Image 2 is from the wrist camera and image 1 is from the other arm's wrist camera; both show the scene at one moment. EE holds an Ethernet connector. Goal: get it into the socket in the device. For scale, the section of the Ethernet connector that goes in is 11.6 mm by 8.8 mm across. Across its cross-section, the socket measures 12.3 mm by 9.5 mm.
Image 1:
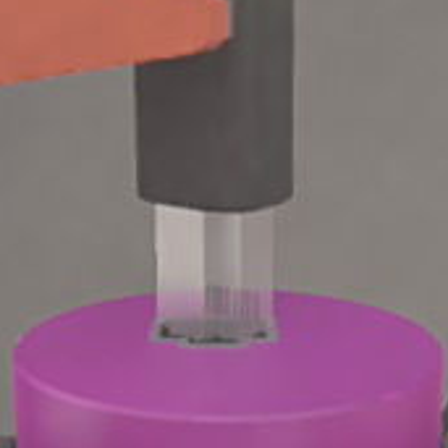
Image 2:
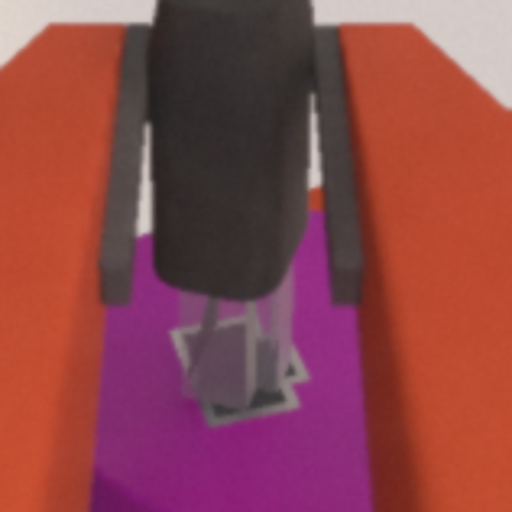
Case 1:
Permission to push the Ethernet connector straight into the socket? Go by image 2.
Not yet. Twist the Ethernet connector 35.3° counterclockwise, as seen from its rear end. Then push it straight in.
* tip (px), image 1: (214, 327)
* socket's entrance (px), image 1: (213, 329)
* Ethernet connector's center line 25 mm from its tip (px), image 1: (214, 109)
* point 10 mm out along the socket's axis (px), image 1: (213, 244)
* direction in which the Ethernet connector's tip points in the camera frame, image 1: [0.00, 0.96, 0.29]
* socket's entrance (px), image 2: (233, 368)
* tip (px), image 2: (231, 366)
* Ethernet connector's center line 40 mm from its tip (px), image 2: (232, 21)
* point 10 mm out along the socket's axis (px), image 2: (233, 289)
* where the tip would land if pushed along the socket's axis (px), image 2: (231, 367)
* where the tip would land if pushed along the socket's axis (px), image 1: (214, 328)
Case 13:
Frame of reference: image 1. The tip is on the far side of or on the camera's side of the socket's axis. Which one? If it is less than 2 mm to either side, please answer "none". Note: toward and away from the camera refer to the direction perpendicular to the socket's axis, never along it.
none
